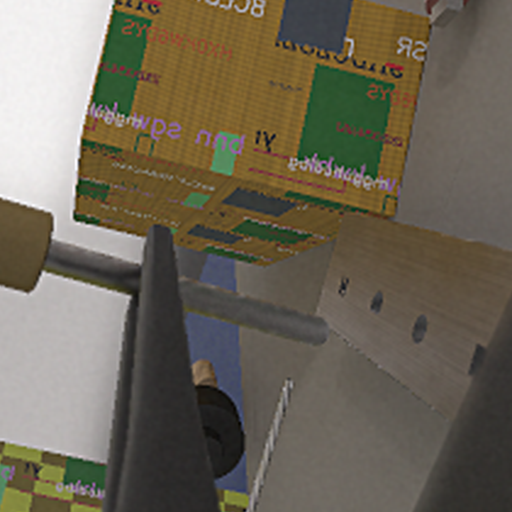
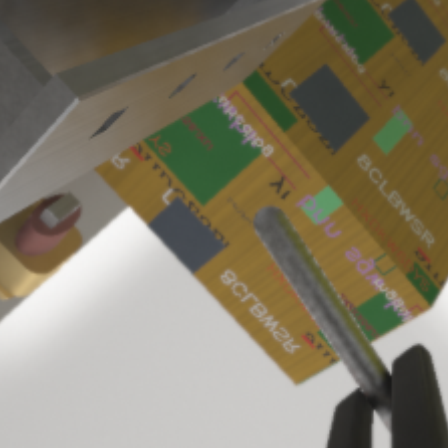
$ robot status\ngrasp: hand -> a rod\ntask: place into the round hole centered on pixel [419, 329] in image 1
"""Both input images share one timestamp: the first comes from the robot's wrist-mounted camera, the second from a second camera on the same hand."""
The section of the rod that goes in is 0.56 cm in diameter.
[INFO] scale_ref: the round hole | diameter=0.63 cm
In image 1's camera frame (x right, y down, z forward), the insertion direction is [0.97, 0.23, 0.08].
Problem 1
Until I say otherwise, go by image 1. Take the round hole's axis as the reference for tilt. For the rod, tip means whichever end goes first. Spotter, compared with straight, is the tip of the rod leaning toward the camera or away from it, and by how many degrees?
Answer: Away from the camera, 11°

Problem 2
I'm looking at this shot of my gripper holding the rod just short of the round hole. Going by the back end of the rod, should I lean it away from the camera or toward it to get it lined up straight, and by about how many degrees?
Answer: Away from the camera, 11°

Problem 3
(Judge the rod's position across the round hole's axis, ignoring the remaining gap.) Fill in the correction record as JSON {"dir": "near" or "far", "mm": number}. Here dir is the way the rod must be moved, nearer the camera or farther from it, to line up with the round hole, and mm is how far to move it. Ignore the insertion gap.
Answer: {"dir": "far", "mm": 14.1}

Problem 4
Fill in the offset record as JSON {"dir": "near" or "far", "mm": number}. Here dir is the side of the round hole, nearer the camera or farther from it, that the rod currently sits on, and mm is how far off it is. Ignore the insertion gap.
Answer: {"dir": "near", "mm": 14.1}

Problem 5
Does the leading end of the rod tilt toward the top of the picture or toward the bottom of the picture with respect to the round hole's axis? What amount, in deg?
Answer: Down, 2 deg

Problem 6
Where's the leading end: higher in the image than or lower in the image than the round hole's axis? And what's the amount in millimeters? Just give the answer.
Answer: Lower, 5.1 mm
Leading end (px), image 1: (327, 334)
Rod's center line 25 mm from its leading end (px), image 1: (202, 299)
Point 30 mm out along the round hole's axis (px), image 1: (277, 295)
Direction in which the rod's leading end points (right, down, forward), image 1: [0.93, 0.27, 0.26]
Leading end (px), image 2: (261, 208)
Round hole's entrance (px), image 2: (182, 85)
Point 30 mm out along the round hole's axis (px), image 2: (301, 223)
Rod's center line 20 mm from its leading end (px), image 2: (331, 314)
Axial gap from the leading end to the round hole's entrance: 22.9 mm
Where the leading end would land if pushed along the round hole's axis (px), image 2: (157, 91)
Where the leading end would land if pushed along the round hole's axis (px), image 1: (445, 362)

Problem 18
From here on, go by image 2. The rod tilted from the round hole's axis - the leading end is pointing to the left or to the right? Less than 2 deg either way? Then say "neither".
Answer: Right

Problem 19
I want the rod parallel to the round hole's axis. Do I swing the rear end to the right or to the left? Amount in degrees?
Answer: Right, 8 deg
